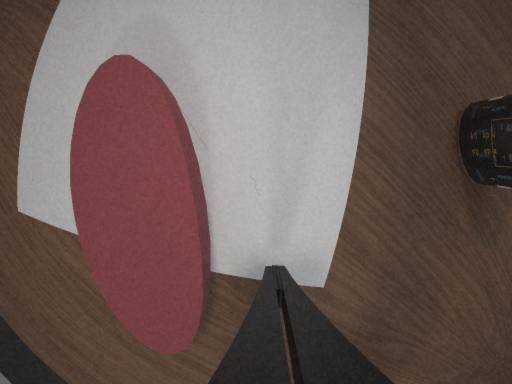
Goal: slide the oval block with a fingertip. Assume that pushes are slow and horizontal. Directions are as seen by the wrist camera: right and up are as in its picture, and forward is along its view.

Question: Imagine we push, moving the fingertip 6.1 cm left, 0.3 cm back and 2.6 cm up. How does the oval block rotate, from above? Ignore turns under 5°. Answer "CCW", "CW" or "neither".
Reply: neither

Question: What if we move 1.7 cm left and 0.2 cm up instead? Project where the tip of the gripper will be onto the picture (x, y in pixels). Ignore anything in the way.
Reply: [244, 269]
